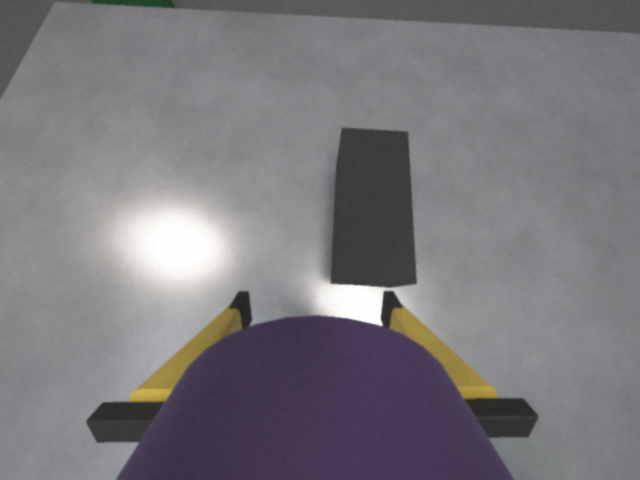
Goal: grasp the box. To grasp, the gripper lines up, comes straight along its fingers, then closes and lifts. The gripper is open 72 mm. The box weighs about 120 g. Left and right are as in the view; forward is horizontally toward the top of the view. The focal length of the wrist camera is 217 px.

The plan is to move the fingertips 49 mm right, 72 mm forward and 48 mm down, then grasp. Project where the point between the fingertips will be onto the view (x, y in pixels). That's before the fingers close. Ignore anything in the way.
[373, 216]

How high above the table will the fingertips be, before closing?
47 mm

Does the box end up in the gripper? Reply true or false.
true

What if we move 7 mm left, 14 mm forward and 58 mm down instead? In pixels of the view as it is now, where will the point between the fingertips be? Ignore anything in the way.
[308, 285]

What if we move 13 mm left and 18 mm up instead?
[289, 306]

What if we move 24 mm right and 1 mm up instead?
[360, 305]

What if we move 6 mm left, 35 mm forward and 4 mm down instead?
[307, 245]

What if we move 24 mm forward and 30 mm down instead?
[316, 268]

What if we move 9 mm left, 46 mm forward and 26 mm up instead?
[298, 209]

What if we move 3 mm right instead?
[321, 305]
